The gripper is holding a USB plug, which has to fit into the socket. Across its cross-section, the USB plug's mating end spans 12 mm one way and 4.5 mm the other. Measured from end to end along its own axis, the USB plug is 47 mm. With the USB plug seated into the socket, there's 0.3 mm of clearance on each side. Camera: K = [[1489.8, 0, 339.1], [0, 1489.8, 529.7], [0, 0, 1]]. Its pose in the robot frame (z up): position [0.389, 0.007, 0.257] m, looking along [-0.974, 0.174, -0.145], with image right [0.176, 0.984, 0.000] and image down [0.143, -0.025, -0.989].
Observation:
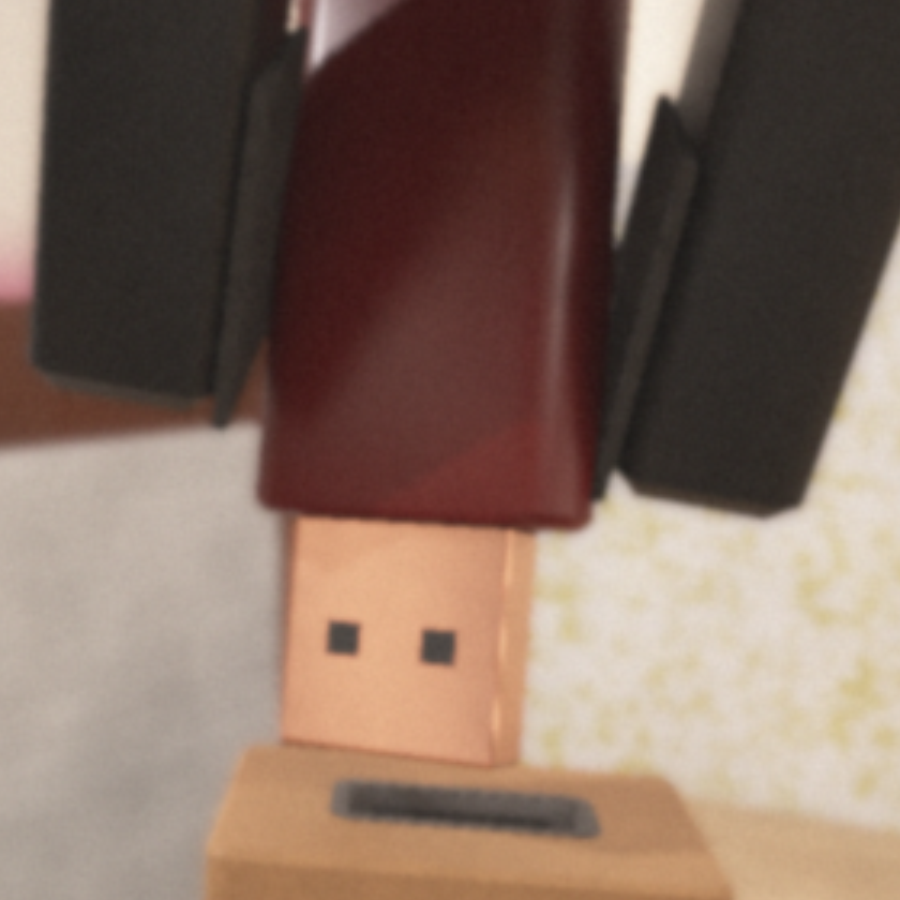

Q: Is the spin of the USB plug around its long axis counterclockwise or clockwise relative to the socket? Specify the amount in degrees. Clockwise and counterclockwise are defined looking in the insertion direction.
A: 24° clockwise

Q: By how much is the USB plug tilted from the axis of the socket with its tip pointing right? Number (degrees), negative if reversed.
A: 0

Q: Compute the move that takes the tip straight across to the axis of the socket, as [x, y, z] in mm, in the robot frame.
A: [-1.7, 4.2, -0.2]

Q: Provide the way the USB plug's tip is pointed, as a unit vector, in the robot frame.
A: [0.17, -0.11, -0.98]

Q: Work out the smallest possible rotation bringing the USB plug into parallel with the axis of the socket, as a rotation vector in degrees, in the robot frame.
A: [3, 11, -1]

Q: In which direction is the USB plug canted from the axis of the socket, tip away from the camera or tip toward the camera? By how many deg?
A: 11° toward

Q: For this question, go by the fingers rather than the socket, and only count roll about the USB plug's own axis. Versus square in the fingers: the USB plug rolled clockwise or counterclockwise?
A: clockwise

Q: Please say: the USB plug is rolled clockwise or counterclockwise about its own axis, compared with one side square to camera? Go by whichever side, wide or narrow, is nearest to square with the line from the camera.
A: clockwise

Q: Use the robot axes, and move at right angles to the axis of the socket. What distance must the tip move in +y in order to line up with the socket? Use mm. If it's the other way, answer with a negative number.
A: +4.2

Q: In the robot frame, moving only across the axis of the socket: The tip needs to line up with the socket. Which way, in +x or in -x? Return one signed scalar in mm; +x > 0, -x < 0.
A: -1.7

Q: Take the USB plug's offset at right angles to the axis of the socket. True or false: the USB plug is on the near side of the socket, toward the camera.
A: True

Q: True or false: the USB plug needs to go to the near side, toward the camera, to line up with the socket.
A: False

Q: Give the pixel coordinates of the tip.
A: [398, 752]

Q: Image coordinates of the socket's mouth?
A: [463, 807]

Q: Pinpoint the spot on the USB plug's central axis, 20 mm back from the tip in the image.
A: [429, 370]

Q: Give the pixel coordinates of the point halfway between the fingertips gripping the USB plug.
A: [415, 411]

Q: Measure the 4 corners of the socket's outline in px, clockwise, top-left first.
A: [349, 783], [575, 801], [586, 833], [345, 814]

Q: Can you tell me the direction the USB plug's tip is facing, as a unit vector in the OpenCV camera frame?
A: [-0.08, 1.00, -0.05]

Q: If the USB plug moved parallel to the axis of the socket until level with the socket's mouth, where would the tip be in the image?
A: [393, 818]
